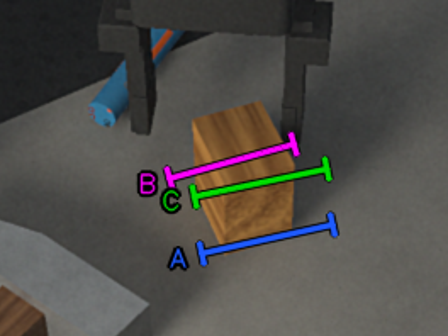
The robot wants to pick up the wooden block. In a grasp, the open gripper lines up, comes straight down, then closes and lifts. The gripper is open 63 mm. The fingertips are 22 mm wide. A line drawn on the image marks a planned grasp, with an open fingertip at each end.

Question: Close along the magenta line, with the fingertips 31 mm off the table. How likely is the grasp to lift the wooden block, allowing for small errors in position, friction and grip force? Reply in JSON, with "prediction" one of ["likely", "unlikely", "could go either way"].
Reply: {"prediction": "likely"}
